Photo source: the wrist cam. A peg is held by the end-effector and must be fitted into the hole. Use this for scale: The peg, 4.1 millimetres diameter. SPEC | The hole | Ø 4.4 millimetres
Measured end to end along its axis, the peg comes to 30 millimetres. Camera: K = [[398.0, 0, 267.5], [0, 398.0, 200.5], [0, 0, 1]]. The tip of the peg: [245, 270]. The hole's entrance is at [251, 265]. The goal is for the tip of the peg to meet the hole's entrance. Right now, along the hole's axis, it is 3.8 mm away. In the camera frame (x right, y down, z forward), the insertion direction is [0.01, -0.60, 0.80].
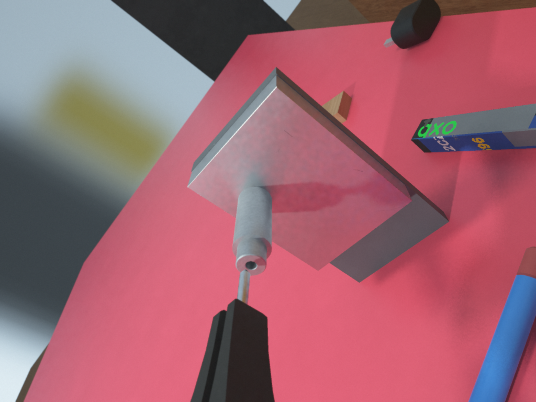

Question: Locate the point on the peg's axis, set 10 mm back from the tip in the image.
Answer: [243, 290]
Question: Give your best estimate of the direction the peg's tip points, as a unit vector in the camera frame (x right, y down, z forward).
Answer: [0.02, -0.57, 0.82]
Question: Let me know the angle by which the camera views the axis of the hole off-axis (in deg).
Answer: 46 deg
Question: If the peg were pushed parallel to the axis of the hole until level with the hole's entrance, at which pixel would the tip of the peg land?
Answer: [246, 262]
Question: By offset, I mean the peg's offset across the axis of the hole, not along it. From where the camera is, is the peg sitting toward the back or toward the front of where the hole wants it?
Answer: front
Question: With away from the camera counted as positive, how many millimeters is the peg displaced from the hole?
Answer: -1.3 mm
